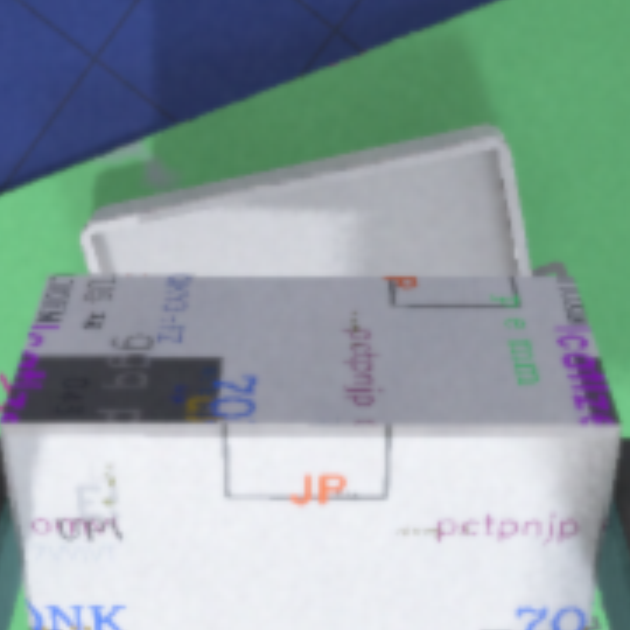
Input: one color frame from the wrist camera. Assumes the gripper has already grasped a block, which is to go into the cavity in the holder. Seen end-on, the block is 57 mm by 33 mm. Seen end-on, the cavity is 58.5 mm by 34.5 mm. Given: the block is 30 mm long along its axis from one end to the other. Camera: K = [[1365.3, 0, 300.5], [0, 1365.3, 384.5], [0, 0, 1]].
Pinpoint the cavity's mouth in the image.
(316, 307)
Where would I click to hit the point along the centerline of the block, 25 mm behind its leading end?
(309, 537)
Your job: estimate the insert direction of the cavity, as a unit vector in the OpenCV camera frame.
[0.04, -0.37, 0.93]
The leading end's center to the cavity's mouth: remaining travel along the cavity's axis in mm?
40.5 mm
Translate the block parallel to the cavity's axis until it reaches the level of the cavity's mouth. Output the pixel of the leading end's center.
(319, 291)
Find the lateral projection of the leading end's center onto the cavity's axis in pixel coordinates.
(305, 416)
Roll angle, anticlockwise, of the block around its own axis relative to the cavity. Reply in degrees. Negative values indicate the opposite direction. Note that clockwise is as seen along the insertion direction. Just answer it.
-13.0
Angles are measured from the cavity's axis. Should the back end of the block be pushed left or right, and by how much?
Left, 2.9°
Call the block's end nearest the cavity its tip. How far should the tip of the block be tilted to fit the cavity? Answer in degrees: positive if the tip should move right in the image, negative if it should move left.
+2.9°
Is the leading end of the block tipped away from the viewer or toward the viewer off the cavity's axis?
toward
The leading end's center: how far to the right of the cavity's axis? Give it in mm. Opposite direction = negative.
0.2
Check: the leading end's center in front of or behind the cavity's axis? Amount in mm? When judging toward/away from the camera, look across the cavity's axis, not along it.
in front, 2.4 mm
